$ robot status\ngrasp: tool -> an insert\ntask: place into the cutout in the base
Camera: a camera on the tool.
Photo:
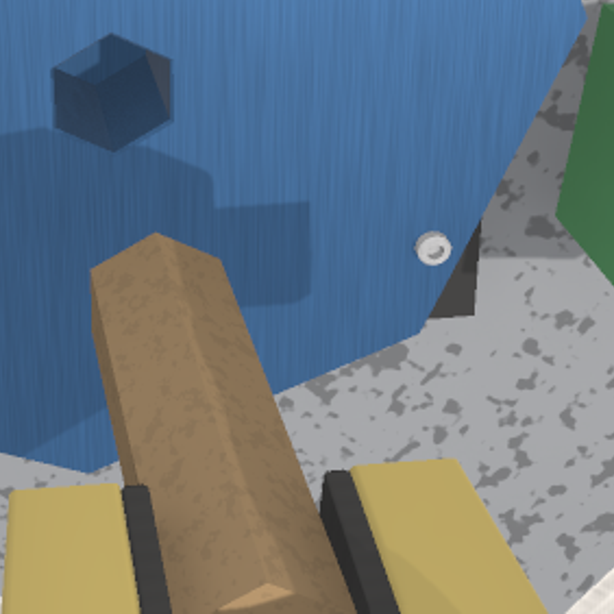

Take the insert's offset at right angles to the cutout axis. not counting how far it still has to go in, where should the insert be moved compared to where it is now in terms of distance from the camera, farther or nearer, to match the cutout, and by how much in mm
nearer, 10.1 mm
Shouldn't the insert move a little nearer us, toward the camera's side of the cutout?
Yes
